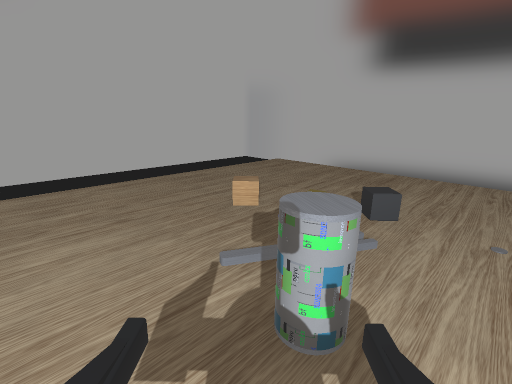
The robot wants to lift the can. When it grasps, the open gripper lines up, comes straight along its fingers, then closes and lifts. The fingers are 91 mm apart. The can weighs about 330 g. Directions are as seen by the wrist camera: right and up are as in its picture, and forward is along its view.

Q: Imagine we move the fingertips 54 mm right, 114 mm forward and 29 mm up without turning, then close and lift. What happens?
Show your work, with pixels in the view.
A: Open fingertips: (265, 227) and (375, 230)
Their height above the table: 100 mm
Way in: clear.
The fingers overlap it by 28 mm from their tips.
Width at the pads: 64 mm
Once gripped, the pads press on it about 10° from head-on.
Weight: about 330 g
Center of mass: (314, 268)
The pads can hold that.
Answer: It's held firmly, and lifts cleanly.

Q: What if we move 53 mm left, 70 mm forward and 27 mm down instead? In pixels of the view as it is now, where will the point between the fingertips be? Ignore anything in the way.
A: (176, 320)

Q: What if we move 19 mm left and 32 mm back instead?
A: (194, 383)

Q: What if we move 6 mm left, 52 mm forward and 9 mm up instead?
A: (245, 274)

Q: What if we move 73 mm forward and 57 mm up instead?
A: (255, 196)
